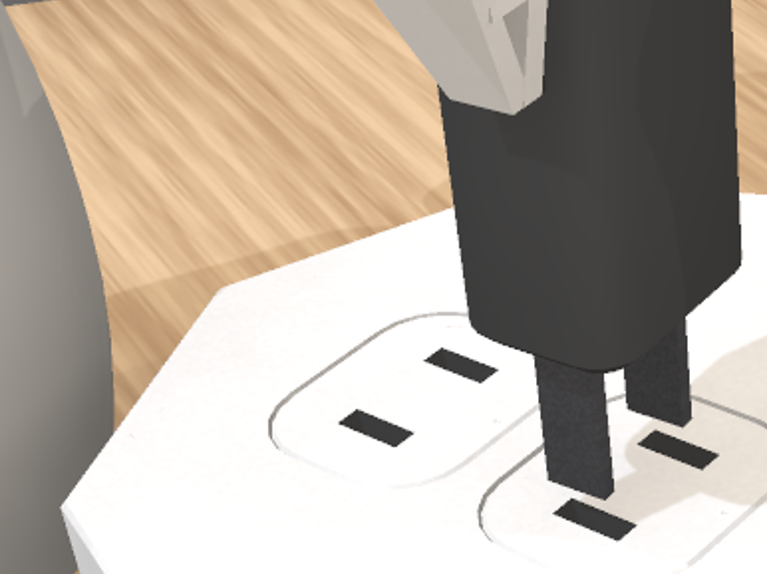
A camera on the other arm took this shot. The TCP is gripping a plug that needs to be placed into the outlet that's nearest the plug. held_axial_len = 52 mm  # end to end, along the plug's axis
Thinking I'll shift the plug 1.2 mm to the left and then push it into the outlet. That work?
Not yet. That move goes the wrong way. Roll the plug 3° clockwise, as seen from its rear end. Move the plug 1.2 mm to the right. Then push it straight in.
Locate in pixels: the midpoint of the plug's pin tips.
(621, 452)
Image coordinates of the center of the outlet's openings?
(637, 483)
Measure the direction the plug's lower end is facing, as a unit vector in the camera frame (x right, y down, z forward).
[0.08, 0.74, 0.67]
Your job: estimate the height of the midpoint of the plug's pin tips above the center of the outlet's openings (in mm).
3.5
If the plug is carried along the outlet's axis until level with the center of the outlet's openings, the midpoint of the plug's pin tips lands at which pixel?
(623, 484)
